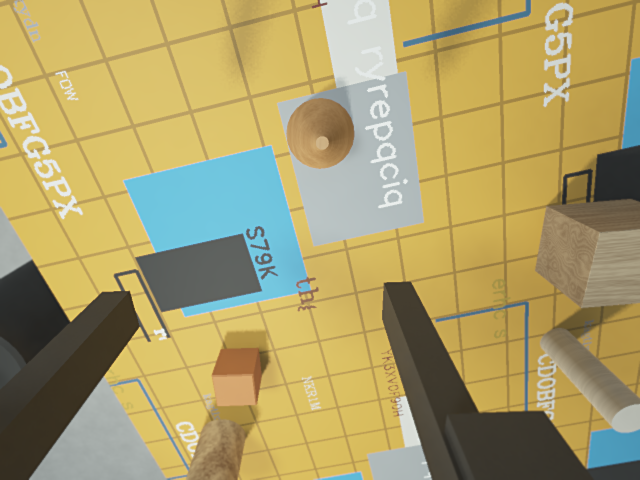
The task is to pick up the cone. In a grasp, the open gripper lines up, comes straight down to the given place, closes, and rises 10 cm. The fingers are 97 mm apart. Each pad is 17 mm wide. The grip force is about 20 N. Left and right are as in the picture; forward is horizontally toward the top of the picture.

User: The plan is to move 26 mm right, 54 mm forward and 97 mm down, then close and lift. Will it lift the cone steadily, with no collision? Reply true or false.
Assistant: true

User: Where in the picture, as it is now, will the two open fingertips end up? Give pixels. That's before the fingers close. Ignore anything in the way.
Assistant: [237, 136] and [402, 131]

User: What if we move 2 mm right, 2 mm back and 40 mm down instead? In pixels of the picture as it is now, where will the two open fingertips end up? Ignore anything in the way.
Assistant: [177, 265] and [370, 258]

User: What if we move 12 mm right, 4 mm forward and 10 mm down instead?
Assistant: [174, 284] and [407, 276]

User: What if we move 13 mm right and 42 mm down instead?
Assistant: [199, 260] and [391, 254]

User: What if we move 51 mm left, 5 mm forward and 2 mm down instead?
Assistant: [5, 294] and [253, 286]
